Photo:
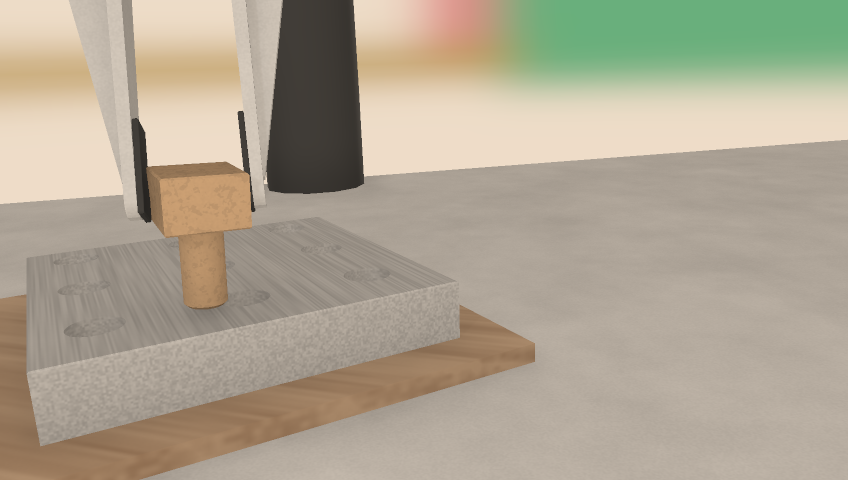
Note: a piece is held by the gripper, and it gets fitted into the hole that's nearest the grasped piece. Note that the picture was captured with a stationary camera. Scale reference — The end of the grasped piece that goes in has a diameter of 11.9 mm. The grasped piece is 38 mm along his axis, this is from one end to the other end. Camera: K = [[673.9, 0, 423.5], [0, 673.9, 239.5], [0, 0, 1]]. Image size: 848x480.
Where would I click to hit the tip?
[206, 303]
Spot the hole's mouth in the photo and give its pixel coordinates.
[244, 297]
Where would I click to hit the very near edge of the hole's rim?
[245, 305]
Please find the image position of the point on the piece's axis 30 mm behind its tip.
[198, 198]
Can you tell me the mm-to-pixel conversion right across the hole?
3.5
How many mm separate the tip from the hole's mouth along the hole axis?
2 mm
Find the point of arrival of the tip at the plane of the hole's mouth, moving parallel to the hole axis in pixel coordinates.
[207, 311]
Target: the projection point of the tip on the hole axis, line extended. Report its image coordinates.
[243, 290]
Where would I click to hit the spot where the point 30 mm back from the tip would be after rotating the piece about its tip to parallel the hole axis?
[194, 197]
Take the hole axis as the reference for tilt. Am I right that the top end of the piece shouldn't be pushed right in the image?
Yes
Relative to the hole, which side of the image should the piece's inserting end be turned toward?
Right
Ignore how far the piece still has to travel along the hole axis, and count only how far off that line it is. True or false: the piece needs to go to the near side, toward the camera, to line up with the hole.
False
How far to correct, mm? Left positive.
-11 mm
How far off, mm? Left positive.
11 mm
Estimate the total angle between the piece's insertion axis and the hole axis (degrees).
3°
